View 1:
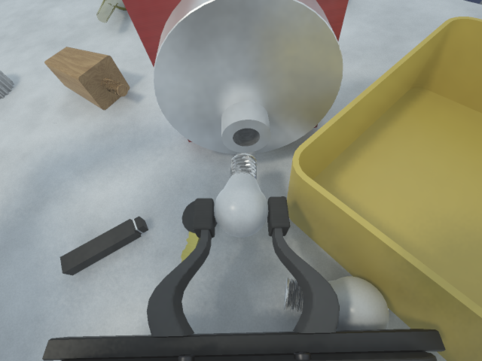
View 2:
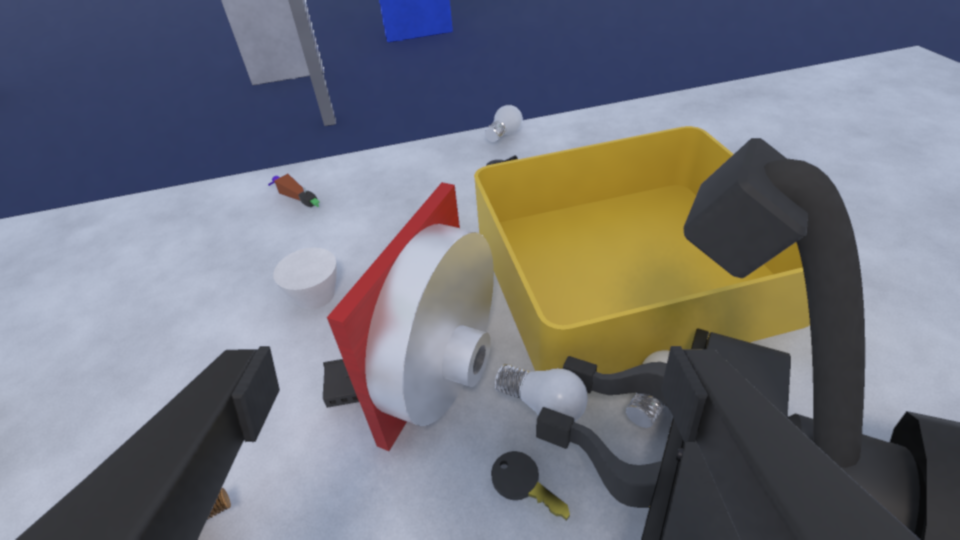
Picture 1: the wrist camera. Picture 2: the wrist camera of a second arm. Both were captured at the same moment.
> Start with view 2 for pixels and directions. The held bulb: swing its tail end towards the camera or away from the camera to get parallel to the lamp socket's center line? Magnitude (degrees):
9 degrees away
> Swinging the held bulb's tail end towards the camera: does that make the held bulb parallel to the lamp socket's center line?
No
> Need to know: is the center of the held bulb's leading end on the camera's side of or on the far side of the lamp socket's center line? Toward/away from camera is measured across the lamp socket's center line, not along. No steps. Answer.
Far side
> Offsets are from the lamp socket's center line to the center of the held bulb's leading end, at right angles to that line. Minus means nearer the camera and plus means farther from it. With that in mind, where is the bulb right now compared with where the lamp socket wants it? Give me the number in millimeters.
+2.4 mm
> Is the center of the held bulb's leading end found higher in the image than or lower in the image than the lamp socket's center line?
Lower
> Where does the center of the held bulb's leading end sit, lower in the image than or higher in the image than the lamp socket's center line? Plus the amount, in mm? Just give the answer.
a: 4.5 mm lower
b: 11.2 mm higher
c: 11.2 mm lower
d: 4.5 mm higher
a
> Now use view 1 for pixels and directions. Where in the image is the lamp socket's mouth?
(246, 137)
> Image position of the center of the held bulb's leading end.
(244, 161)
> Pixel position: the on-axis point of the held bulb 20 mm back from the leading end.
(242, 192)
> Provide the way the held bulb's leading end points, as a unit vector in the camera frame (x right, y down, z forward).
[0.05, -0.80, 0.60]
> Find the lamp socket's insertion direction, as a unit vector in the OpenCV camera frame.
[-0.06, -0.86, 0.51]
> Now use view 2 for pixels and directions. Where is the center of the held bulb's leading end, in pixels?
(501, 377)
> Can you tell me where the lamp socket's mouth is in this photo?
(479, 359)
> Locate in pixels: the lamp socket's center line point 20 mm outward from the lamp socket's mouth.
(518, 372)
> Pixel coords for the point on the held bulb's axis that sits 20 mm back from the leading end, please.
(539, 390)
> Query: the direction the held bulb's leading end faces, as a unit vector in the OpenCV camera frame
[-0.85, -0.20, 0.49]
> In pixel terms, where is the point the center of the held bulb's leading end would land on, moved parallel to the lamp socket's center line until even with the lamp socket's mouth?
(478, 369)
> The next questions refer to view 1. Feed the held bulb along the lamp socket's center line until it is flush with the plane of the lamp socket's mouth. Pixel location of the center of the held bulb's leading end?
(242, 143)
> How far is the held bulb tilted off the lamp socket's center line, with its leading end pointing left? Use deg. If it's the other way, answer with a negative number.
-6
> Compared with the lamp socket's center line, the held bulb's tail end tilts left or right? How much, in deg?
6 degrees left
